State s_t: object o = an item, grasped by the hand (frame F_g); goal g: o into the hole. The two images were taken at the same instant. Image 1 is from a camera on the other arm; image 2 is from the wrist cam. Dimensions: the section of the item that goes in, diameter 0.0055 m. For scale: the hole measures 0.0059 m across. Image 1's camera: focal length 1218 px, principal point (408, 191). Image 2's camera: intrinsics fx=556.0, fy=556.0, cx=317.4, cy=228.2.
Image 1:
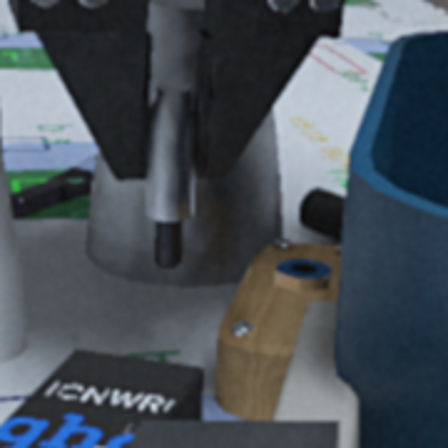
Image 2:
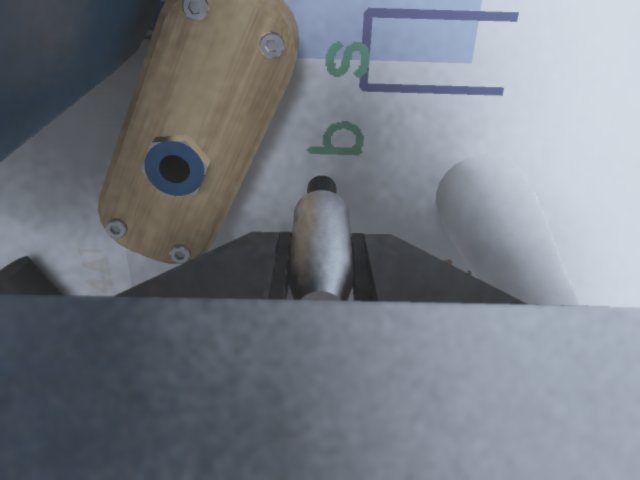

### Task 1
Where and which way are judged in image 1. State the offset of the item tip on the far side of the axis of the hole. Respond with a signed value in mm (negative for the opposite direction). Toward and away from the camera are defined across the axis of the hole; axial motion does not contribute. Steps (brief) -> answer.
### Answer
Image 1: tip at (168, 265), hole at (303, 268)
Image 2: tip at (321, 186), hole at (174, 169)
Let g be the gap along the axis, d the offset away from image 1's camera, and s the offset to the right in image 1
s ≈ -27.7 mm
In image 1 it looks -1.0 mm out along the axis: 0.93 g + 0.36 d + 0.02 s = -1.0
In image 2 it looks -10.7 mm out along the axis: 0.48 g + 0.84 d + 0.26 s = -10.7
Solving: g = 1.5 mm, d = -5.0 mm
Answer: -5.0
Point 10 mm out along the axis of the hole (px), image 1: (306, 223)
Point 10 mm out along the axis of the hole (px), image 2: (161, 192)
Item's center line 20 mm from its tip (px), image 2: (321, 242)
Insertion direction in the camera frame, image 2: [0.01, -0.51, 0.86]
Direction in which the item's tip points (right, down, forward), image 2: [0.01, -0.51, 0.86]
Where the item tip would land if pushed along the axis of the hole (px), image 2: (321, 182)
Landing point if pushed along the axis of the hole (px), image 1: (167, 272)
